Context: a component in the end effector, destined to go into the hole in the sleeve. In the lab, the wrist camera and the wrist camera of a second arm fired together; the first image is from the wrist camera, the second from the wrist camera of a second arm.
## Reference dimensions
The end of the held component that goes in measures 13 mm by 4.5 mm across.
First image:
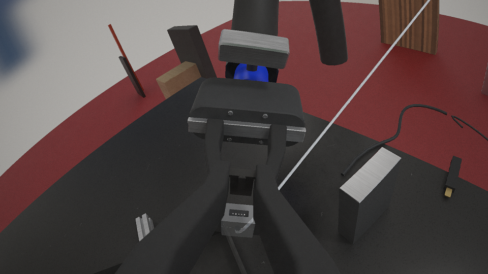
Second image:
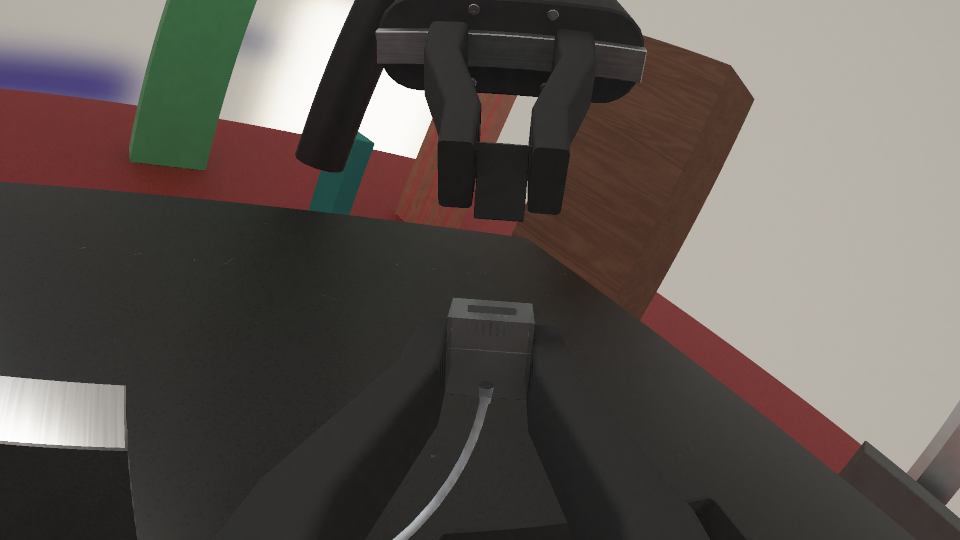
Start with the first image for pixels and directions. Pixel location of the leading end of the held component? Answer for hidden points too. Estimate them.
[240, 192]
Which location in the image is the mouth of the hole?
[238, 213]
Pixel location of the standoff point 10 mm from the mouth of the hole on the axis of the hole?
[239, 205]
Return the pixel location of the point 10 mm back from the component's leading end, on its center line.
[241, 182]
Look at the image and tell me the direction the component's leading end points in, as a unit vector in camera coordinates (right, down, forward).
[-0.07, 0.72, 0.69]
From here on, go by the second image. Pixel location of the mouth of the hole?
[491, 310]
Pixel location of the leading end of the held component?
[498, 218]
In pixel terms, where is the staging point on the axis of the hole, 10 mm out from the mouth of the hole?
[494, 275]
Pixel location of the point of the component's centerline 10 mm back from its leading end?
[501, 180]
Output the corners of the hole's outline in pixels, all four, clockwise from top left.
[467, 304], [516, 308], [516, 315], [466, 311]
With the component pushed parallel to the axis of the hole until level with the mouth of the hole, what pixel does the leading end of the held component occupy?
[491, 310]
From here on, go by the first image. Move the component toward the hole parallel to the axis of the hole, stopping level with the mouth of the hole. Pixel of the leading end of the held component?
[238, 213]
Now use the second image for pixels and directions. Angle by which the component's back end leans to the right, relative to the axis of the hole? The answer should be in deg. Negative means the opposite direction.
0.0
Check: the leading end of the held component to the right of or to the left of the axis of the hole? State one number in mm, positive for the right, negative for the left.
0.0
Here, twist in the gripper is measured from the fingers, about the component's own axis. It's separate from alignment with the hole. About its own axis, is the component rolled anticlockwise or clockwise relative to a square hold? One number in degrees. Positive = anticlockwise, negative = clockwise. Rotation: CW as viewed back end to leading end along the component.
0.0
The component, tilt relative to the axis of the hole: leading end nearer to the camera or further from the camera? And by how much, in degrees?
0.0°
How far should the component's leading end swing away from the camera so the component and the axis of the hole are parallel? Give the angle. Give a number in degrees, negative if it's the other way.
0.0
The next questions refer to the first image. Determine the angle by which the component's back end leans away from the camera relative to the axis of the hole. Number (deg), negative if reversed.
0.0
